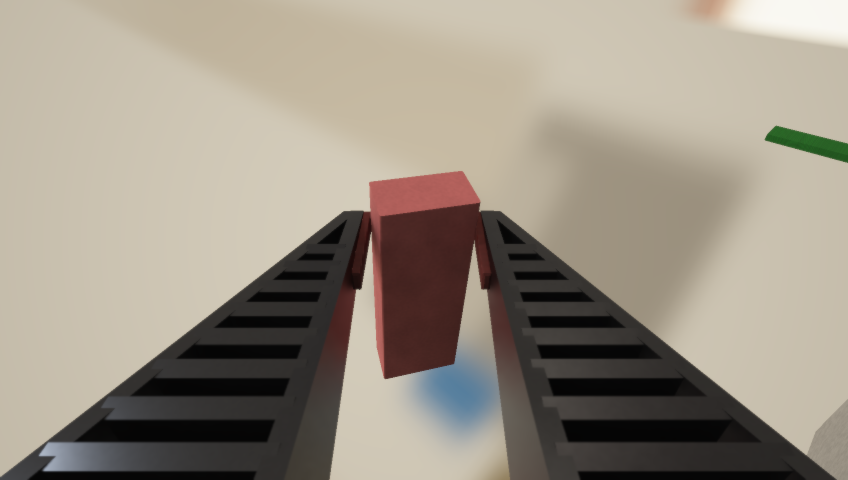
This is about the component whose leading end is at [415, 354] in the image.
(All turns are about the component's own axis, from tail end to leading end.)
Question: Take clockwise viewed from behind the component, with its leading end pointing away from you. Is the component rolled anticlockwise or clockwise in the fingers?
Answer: anticlockwise
